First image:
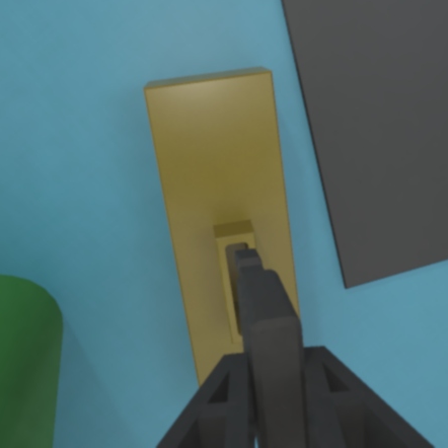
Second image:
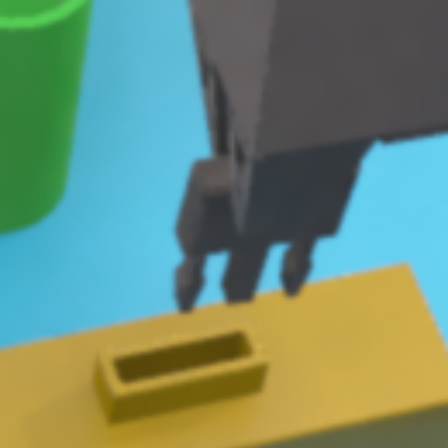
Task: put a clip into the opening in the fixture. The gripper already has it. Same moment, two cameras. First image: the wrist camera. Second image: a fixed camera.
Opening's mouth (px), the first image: (243, 290)
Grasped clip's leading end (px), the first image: (249, 297)
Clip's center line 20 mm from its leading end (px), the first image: (262, 340)
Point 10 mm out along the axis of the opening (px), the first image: (246, 308)
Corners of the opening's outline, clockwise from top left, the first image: (224, 245), (248, 241), (261, 332), (238, 336)
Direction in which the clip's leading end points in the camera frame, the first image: [-0.16, -0.24, 0.96]
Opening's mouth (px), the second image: (183, 357)
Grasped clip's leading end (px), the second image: (235, 294)
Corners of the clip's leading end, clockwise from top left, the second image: (172, 292), (291, 274), (299, 296), (179, 314)
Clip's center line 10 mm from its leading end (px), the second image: (245, 264)
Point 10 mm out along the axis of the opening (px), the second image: (189, 328)
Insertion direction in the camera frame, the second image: [-0.01, 0.59, 0.81]
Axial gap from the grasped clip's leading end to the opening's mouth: 19.6 mm
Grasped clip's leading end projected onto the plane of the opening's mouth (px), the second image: (222, 351)
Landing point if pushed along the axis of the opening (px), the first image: (241, 263)
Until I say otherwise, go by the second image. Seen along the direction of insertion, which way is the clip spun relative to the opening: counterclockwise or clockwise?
It's spun clockwise.
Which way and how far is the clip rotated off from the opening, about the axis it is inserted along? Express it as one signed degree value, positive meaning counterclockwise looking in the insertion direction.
-2.7°
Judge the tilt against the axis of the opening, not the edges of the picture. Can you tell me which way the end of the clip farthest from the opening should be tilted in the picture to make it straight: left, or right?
Left
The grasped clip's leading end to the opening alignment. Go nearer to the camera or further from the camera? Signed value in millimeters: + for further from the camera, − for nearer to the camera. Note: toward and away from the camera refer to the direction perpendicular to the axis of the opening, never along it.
-3.3
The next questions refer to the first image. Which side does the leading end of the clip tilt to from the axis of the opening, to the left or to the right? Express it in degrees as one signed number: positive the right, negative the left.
-1.6
